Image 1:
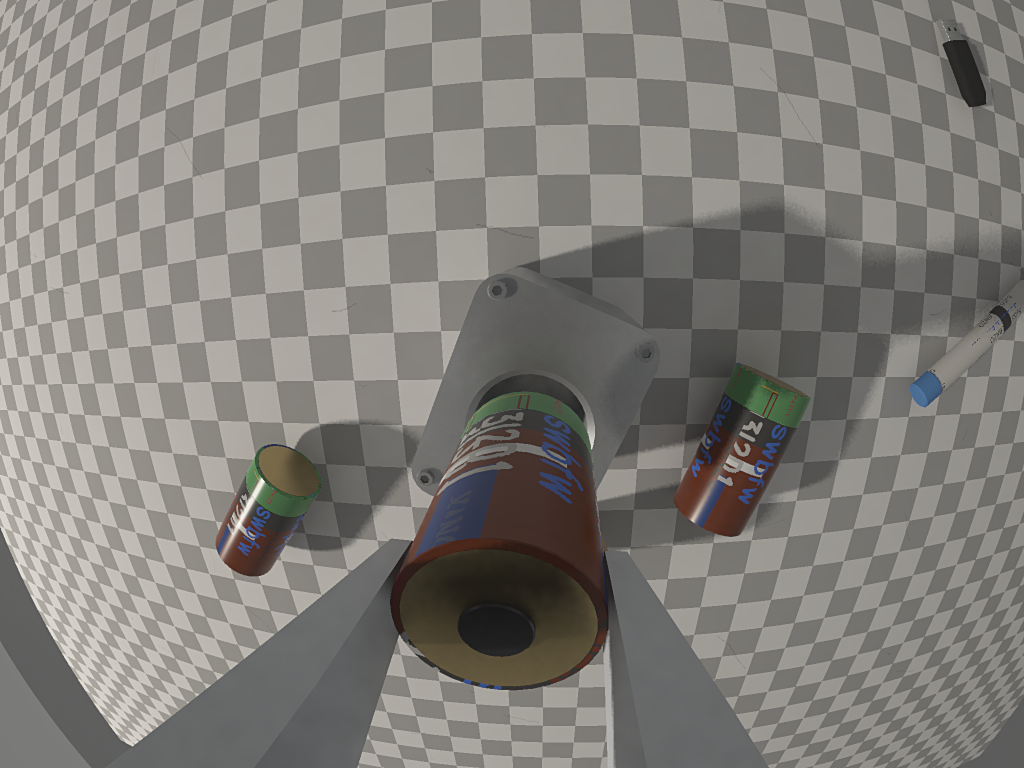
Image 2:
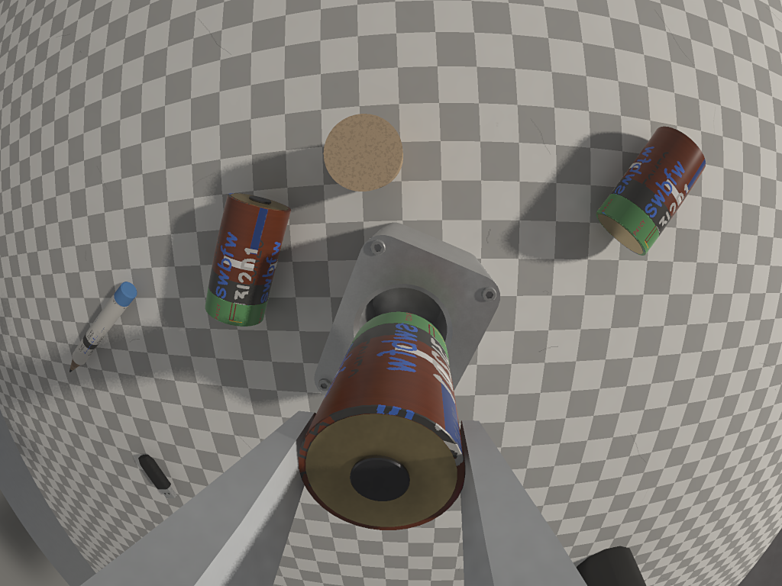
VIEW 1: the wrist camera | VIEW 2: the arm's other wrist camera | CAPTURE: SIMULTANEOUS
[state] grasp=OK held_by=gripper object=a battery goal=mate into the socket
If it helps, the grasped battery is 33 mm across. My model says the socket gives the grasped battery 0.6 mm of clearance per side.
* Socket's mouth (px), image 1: (529, 432)
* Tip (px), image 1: (525, 452)
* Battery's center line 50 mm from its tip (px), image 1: (504, 580)
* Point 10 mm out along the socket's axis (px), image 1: (527, 445)
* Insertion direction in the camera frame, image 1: [0.09, -0.26, 0.96]
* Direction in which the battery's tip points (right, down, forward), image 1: [0.09, -0.30, 0.95]
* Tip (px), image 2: (398, 358)
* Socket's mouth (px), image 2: (402, 332)
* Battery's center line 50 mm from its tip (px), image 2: (385, 445)
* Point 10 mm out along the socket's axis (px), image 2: (401, 342)
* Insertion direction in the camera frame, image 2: [0.09, -0.26, 0.96]
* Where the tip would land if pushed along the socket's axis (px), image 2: (402, 337)
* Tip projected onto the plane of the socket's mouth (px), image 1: (529, 426)
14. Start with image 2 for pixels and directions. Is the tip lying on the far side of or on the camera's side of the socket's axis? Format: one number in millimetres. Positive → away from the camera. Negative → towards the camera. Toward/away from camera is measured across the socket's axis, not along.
2
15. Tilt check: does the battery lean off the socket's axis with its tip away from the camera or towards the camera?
Away
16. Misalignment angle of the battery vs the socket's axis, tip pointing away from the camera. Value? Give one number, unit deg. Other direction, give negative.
2
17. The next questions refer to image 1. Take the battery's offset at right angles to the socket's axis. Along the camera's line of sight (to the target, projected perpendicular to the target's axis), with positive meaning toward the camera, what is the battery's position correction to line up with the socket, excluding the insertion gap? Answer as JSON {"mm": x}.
{"mm": -2}
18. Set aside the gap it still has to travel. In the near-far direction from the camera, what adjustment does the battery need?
Move it farther from the camera.
